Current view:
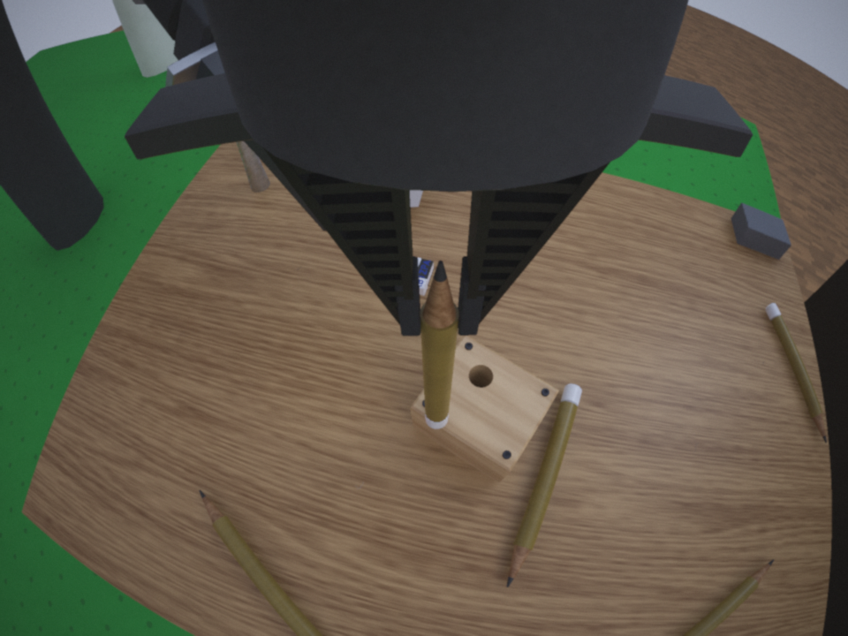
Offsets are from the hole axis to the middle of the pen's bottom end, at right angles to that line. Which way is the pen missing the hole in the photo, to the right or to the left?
It's missing it to the left.
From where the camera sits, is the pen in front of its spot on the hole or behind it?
in front
